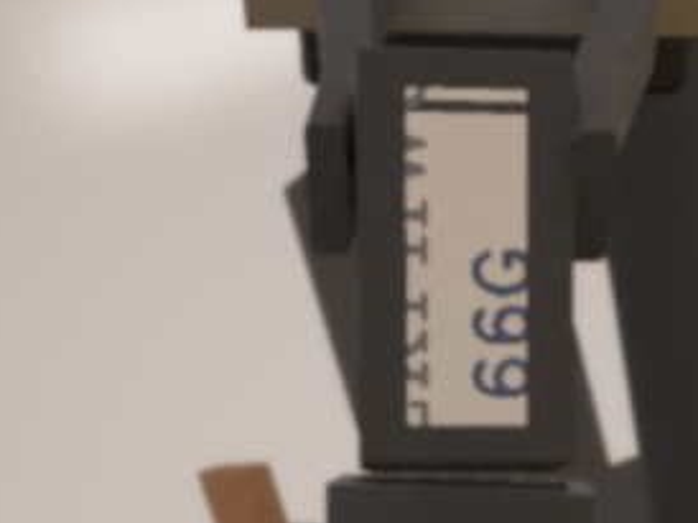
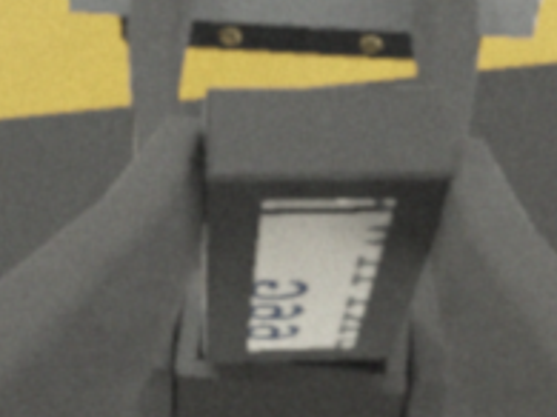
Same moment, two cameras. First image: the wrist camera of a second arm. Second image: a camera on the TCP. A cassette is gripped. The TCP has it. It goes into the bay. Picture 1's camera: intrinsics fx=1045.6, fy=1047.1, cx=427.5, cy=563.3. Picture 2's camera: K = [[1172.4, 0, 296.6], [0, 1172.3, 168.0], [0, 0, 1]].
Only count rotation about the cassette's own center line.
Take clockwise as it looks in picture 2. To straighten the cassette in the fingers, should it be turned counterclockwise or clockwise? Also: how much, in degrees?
Clockwise, 8°
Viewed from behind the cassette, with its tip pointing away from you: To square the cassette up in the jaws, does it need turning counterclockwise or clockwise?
Clockwise
